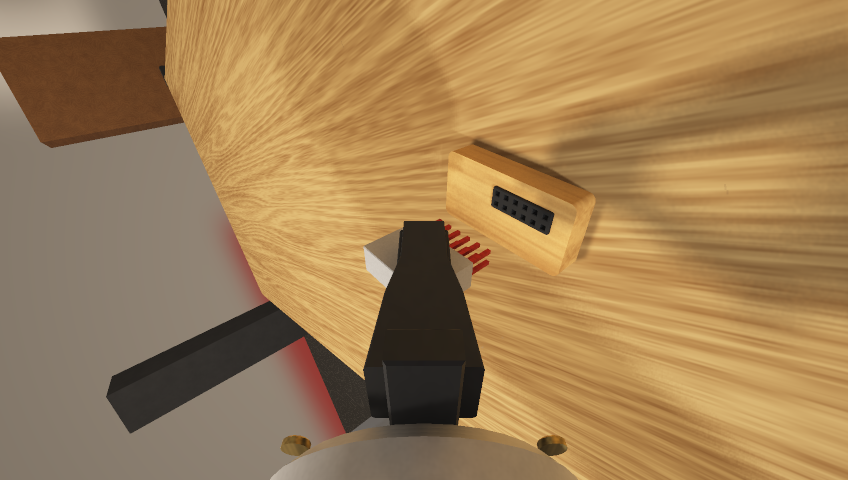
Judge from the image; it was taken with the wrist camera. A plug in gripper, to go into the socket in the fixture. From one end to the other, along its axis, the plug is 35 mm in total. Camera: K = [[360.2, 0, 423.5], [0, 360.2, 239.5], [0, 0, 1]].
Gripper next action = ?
It's lined up and straight, so guide it straight in.
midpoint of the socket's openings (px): (518, 210)
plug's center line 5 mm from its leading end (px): (454, 245)
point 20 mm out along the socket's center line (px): (488, 226)
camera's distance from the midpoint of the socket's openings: 16.3 cm
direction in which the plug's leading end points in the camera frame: [0.76, -0.39, 0.52]
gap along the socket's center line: 34.4 mm
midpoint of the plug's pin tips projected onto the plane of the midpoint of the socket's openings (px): (518, 210)
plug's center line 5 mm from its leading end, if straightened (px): (454, 245)
